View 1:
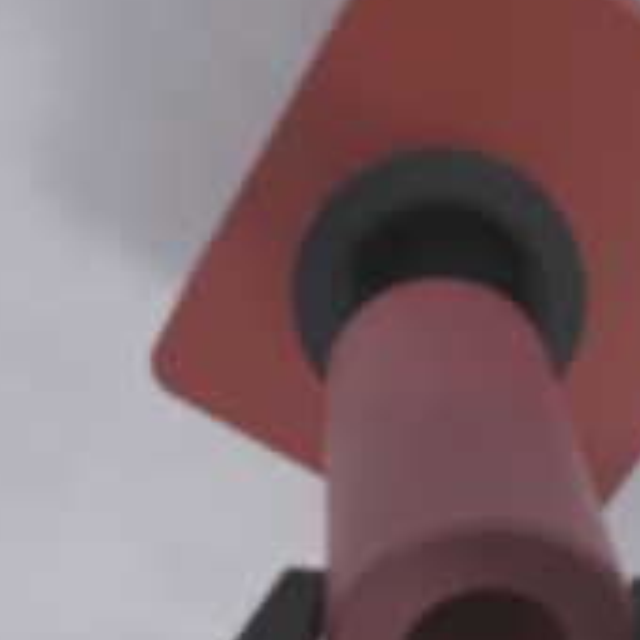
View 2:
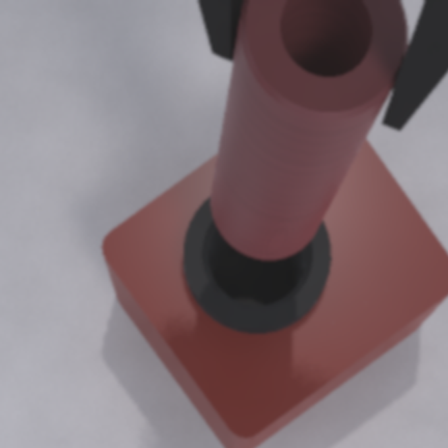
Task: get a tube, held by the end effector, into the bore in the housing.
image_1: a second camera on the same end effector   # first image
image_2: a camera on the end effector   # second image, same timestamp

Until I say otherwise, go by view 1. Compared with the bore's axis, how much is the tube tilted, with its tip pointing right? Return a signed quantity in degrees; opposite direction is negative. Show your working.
Tip at [438, 386]
30 mm back along its center line: [460, 517]
If it were straight, that would be at [436, 515]
The difference has a component of 24.1 px right
At about 11.23 px/mm, that's 24.1 / 11.23 = 2.1 mm
Its rear end leans asin(2.1 / 30) = 4° that way, so its tip points left
Answer: -4
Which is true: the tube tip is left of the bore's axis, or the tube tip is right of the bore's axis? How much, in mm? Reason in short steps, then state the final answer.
Tip at [438, 386], bore at [439, 303]
Gap along the axis ≈ 26.7 mm
Pushed straight in, it lands at [439, 303]
Its miss has a component of 0.0 px left
Scale that way ≈ 8.08 px/mm
Offset = 0.0 / 8.08 = 0.0 mm
Answer: 0.0 mm
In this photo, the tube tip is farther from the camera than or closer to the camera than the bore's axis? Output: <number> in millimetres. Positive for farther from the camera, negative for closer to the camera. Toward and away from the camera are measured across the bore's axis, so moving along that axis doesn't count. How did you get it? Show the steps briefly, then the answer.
View 1: tip at [438, 386], bore at [439, 303]
View 2: tip at [267, 201], bore at [257, 254]
Let g be the gap along the axis, d the offset away from view 1's camera, and s the offset to the right in view 1
s ≈ 0.0 mm
In view 1 it looks 8.8 mm out along the axis: 0.33 g + 0.94 d = 8.8
In view 2 it looks 10.3 mm out along the axis: 0.39 g - 0.9 d - 0.19 s = 10.3
Solving: g = 26.5 mm, d = 0.0 mm
Answer: 0.0
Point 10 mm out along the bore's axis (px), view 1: [439, 331]
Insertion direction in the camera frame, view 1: [-0.02, -0.46, 0.89]
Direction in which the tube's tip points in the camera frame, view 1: [-0.09, -0.47, 0.88]
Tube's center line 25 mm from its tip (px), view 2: [289, 138]
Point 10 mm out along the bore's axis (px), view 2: [260, 236]
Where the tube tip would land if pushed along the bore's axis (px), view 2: [257, 254]
